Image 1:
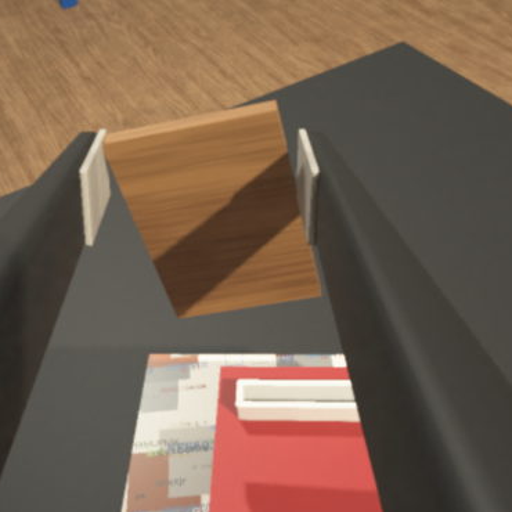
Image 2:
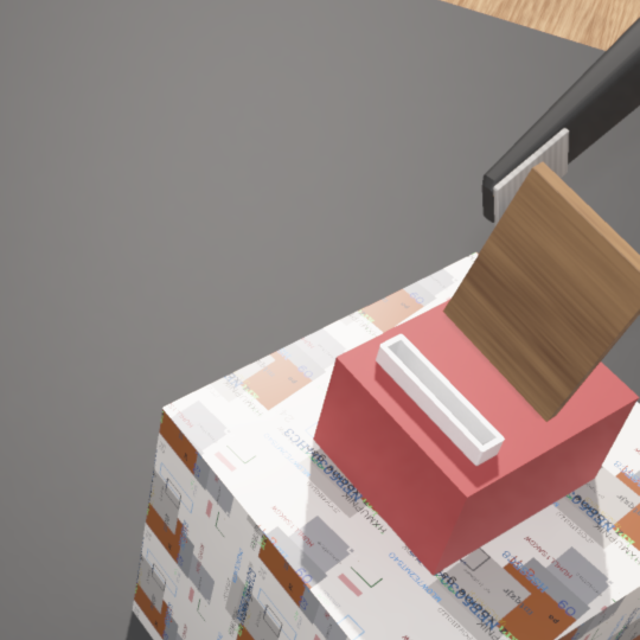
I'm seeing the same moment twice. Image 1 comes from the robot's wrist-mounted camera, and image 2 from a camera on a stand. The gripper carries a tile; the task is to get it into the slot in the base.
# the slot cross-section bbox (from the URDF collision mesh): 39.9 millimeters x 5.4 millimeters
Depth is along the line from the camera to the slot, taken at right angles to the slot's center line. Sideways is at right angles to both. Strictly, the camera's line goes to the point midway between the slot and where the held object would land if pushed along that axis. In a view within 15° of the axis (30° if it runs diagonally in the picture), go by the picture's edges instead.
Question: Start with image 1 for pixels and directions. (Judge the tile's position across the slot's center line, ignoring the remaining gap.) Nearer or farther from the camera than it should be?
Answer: farther
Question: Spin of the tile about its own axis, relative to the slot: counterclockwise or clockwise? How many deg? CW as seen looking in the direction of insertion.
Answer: 4 deg counterclockwise
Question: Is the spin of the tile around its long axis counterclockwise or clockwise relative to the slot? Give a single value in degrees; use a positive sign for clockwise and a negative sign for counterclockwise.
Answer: -4
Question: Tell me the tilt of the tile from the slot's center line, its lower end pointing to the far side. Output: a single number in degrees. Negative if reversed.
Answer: 1
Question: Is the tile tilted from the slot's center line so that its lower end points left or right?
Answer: Right
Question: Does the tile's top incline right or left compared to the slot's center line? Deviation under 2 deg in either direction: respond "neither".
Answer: Left
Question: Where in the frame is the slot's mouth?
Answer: [312, 393]
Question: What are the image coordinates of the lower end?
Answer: [248, 302]
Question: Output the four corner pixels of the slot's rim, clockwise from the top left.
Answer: [242, 384], [383, 385], [385, 403], [241, 401]
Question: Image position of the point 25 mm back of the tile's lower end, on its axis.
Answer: [226, 236]
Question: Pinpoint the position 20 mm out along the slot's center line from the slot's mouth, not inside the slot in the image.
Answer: [311, 350]
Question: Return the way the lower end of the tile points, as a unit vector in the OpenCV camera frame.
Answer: [0.24, 0.77, 0.59]
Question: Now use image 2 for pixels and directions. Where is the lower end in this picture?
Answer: [498, 362]
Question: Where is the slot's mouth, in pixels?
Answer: [440, 391]
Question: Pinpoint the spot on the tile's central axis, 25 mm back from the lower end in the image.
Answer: [536, 309]
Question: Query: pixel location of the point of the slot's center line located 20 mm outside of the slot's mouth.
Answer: [457, 345]
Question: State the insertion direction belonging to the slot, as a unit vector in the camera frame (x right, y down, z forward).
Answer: [-0.05, 0.68, 0.73]
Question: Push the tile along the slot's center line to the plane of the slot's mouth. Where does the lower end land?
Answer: [466, 439]
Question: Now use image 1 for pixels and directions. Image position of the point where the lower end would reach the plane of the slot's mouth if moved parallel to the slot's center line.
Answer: [256, 377]
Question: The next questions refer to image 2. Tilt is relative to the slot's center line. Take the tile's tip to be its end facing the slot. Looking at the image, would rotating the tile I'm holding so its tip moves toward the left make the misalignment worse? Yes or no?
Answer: Yes
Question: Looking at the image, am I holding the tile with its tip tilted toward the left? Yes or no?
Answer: Yes
